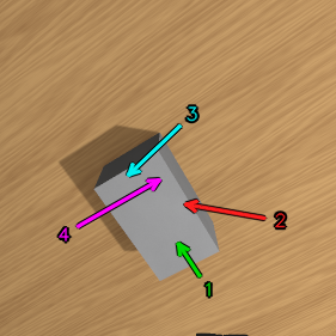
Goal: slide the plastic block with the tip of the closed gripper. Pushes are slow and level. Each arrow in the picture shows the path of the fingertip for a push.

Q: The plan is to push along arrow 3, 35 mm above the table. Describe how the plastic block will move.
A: It slides, and turns counterclockwise by about 25° (seen from above).
